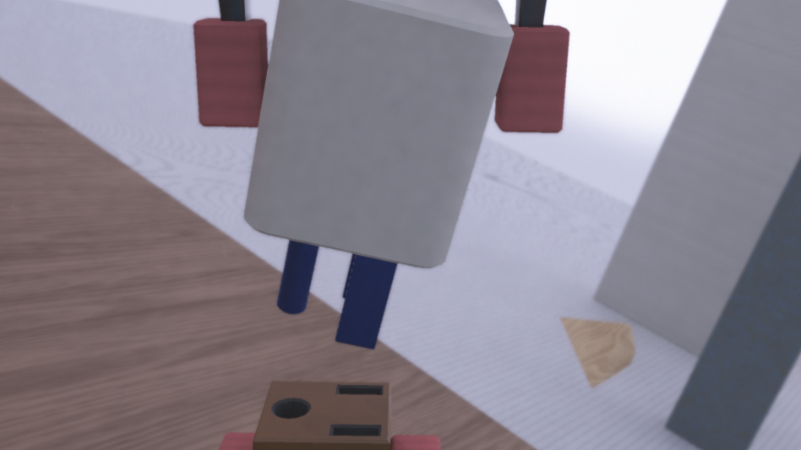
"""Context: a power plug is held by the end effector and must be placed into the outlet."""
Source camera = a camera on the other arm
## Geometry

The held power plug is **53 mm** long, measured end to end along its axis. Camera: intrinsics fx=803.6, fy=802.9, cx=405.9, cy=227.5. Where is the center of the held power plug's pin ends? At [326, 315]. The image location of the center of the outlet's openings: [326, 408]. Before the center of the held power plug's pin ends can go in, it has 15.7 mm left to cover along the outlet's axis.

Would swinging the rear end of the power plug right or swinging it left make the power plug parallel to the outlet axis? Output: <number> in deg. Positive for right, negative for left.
-11
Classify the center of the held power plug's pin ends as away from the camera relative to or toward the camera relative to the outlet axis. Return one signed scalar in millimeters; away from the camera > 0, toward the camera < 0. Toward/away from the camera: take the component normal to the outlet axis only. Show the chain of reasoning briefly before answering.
Leading end at [326, 315], outlet at [326, 408]
Gap along the axis ≈ 15.7 mm
Pushed straight in, it lands at [327, 400]
Its miss has a component of 7.6 px away from the camera
Scale that way ≈ 3.1 px/mm
Offset = 7.6 / 3.1 = 2.5 mm
Answer: 2.5
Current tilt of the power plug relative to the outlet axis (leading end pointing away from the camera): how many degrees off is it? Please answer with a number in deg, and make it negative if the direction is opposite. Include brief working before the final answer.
If it were straight, the power plug would be seen about 66° from end-on
It's seen about 56° from end-on
Its rear end leans 66 - 56 = 10° toward the camera, so its leading end points away from the camera
Answer: 10
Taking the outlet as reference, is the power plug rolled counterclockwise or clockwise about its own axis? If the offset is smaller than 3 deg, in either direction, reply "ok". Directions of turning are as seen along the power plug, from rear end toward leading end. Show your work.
Across its leading end, its midline runs from [276, 304] to [375, 325]
Matched to the outlet, that would run from [276, 304] to [375, 325]
So it's rolled about 0°
Answer: ok
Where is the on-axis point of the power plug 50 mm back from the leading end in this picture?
[397, 11]
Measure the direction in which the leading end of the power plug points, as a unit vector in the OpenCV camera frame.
[-0.23, 0.87, 0.44]
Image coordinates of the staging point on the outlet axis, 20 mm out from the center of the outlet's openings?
[325, 296]
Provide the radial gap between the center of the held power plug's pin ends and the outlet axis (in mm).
2.5 mm
